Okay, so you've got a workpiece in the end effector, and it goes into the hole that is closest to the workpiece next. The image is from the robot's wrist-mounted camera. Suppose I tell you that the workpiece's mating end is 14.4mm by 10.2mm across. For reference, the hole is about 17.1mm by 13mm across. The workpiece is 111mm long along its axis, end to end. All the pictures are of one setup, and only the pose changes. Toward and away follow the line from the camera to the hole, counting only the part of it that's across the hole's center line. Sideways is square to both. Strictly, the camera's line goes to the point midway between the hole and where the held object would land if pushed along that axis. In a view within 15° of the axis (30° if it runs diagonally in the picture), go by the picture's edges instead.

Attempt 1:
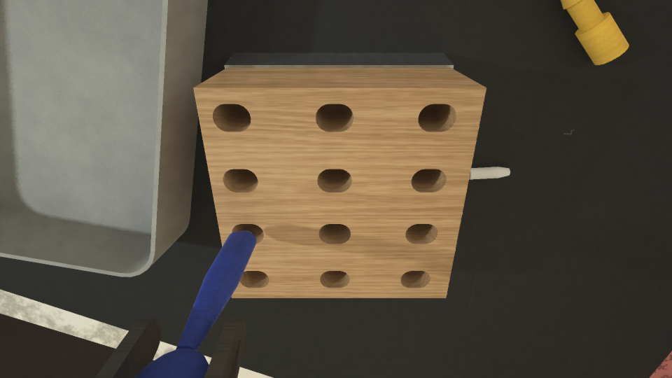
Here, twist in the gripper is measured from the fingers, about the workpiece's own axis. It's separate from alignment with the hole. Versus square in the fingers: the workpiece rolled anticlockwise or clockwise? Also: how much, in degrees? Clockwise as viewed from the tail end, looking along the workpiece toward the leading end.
4° anticlockwise

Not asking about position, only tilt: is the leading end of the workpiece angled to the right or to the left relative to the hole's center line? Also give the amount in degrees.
3° right

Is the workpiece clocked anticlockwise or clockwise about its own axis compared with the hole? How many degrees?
4° anticlockwise

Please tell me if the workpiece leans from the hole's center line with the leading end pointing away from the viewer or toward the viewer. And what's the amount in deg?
1° away

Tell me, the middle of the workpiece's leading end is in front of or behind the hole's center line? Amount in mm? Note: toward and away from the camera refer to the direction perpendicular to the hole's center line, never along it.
5 mm in front

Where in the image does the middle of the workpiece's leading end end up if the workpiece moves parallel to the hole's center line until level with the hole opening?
x=248, y=226

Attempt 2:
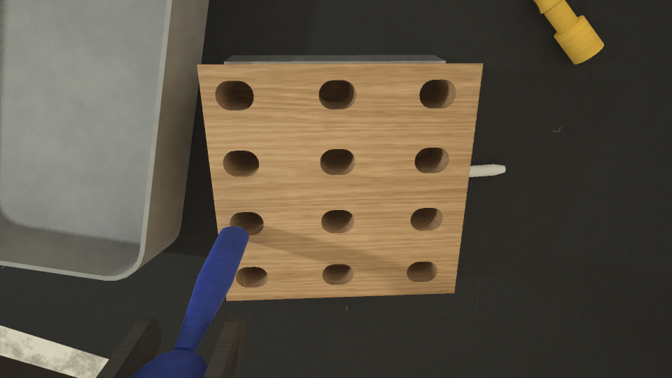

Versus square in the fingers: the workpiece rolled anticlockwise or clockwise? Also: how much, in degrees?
7° clockwise

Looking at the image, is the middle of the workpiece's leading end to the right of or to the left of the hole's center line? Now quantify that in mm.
3 mm left

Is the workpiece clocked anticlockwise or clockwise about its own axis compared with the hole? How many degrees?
7° clockwise

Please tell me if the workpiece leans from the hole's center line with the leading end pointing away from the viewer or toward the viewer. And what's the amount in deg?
9° toward

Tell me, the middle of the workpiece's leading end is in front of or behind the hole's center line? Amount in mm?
5 mm behind

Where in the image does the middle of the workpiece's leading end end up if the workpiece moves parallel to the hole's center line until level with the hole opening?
x=237, y=229
